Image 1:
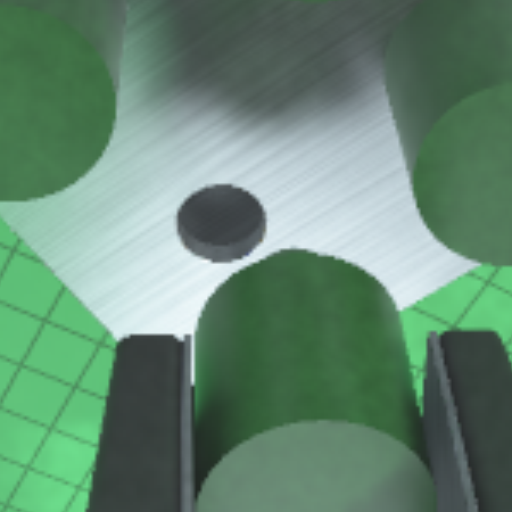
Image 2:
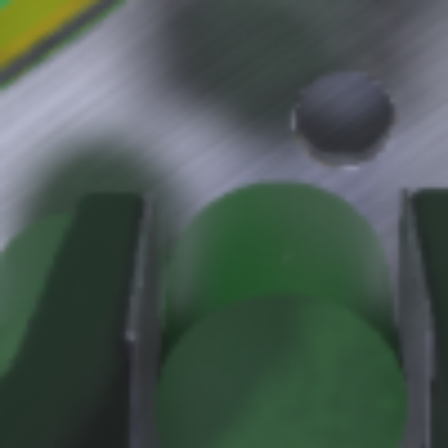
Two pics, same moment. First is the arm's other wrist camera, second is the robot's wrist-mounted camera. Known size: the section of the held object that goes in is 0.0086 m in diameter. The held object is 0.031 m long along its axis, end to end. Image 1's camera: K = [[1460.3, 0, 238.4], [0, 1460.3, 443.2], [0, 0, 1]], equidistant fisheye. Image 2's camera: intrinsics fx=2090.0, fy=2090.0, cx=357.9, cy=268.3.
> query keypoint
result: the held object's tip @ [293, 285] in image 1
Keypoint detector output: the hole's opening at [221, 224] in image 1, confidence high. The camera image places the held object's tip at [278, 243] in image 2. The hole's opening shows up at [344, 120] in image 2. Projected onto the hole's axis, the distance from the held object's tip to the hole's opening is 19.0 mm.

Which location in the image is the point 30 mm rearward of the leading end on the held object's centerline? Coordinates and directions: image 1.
[315, 503]

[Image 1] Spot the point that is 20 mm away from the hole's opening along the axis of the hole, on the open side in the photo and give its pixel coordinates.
[224, 334]

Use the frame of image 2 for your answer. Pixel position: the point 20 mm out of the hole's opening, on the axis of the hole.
[353, 197]

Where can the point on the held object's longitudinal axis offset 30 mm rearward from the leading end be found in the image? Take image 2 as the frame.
[281, 400]

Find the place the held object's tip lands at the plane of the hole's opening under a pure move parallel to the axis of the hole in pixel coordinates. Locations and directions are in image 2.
[277, 167]

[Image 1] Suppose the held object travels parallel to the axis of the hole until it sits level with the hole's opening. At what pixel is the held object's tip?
[282, 185]

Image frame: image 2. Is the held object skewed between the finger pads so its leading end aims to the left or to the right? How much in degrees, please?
0°

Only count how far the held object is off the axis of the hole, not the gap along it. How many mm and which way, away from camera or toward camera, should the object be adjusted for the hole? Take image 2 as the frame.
4.2 mm toward the camera.

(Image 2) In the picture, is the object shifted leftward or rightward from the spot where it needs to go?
It's shifted leftward.

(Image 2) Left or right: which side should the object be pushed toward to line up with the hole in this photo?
right
